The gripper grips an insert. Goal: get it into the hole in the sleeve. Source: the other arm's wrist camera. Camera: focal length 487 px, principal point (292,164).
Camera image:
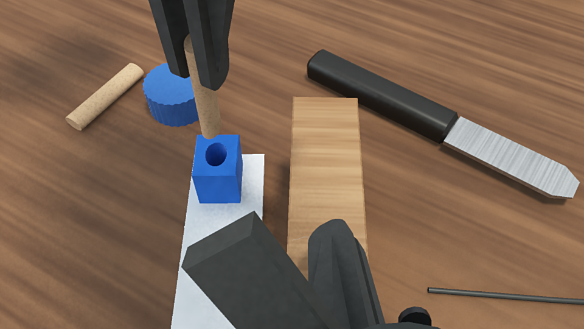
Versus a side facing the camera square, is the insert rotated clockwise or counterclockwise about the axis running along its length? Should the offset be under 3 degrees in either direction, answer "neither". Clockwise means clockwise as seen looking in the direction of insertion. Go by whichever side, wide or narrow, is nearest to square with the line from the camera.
Clockwise
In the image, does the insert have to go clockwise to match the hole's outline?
No.
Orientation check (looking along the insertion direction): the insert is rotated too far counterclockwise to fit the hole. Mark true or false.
False
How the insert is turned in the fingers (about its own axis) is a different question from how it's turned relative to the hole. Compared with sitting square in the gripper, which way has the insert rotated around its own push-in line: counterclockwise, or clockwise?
It has rotated counterclockwise, by 13.6 degrees.
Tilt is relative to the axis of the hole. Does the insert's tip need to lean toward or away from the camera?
It needs to lean toward the camera.
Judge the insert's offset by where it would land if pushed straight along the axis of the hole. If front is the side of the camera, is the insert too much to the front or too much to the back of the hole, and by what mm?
Too much to the back, 1.6 mm.
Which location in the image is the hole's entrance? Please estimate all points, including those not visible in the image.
(216,154)
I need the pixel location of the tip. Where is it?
(211,128)
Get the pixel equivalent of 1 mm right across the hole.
2.4
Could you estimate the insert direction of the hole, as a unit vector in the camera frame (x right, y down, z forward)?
[0.00, 0.59, 0.81]
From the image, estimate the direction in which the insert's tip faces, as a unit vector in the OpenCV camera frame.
[-0.03, 0.53, 0.85]
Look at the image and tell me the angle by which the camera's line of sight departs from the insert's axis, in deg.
36.8
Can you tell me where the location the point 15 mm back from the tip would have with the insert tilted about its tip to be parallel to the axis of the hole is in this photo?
(206,101)
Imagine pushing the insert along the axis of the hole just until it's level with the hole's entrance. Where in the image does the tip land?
(216,150)
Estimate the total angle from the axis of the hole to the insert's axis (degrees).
4.3
